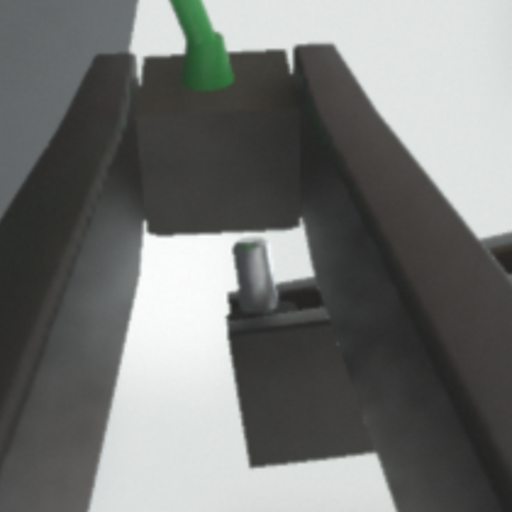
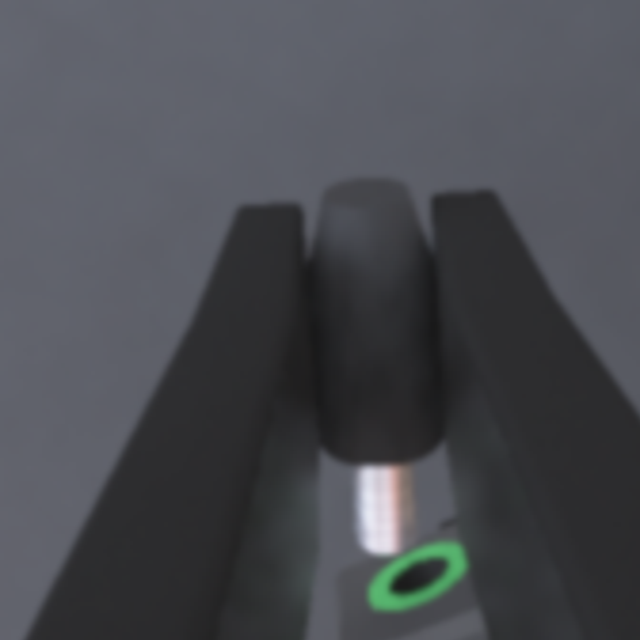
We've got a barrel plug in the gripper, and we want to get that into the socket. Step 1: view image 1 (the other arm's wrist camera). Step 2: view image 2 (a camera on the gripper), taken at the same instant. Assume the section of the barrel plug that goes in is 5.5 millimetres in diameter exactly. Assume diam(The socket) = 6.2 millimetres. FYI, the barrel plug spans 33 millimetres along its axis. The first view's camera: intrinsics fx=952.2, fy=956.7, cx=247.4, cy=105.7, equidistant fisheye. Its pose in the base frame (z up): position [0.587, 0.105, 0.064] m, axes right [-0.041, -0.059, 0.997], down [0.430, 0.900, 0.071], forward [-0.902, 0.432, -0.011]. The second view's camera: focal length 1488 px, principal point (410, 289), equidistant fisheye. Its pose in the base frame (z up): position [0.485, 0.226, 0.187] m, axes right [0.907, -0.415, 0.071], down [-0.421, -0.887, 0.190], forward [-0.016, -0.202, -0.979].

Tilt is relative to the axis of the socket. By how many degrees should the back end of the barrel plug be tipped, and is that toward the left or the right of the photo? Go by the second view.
19°, toward the left.

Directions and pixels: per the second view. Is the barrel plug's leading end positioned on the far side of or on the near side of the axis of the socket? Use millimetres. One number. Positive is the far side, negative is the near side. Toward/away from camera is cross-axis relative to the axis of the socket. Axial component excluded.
-4.6

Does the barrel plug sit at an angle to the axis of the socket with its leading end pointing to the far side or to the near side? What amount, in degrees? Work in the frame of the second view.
10 degrees to the far side

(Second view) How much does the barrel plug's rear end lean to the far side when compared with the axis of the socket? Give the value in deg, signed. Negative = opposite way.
-10

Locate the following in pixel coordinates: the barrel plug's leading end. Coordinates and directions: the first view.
(249, 239)

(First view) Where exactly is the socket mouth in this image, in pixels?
(213, 202)

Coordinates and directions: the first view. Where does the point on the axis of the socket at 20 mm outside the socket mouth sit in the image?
(220, 315)

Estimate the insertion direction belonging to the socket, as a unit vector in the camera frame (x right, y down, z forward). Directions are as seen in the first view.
[-0.03, -0.90, -0.43]

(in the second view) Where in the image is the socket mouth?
(418, 576)

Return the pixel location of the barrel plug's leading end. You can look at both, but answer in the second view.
(389, 543)

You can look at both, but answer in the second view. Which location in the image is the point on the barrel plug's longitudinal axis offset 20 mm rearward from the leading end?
(375, 341)

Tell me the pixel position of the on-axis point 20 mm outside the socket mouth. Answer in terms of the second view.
(326, 396)

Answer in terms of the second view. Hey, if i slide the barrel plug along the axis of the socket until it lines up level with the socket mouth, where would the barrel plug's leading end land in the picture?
(419, 601)

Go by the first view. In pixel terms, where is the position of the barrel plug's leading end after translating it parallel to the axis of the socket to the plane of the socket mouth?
(247, 200)
